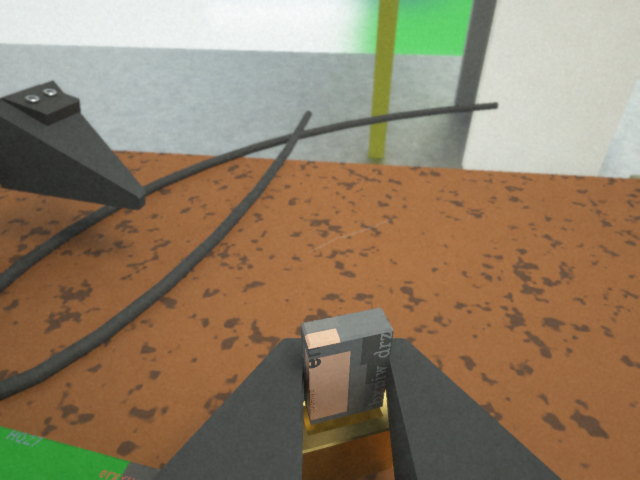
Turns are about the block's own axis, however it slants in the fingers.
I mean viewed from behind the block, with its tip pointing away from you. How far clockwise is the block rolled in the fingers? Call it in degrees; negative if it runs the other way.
-15

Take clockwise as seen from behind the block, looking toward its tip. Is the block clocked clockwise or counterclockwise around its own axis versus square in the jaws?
counterclockwise

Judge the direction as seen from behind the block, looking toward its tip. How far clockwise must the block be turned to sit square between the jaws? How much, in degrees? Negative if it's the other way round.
15
